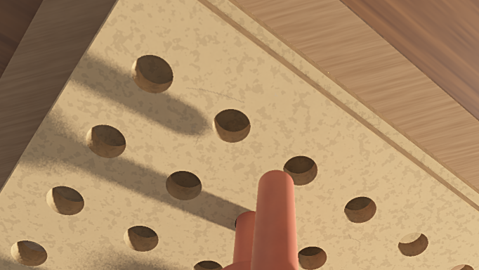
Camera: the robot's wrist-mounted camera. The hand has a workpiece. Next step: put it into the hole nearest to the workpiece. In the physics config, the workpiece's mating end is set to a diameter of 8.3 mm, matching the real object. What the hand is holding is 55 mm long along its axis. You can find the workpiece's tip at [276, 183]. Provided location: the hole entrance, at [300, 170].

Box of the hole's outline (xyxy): [282, 155, 317, 185]
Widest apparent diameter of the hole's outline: 35 px
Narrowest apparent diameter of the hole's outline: 30 px
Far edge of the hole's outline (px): [301, 185]
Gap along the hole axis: 9.0 mm
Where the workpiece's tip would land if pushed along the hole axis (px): [275, 163]
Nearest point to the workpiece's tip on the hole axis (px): [302, 190]
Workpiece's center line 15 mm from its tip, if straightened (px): [277, 222]

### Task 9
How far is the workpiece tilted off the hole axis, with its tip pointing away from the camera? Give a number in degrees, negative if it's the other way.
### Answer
4

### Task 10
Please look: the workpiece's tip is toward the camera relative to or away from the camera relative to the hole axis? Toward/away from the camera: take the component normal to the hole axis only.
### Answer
Toward
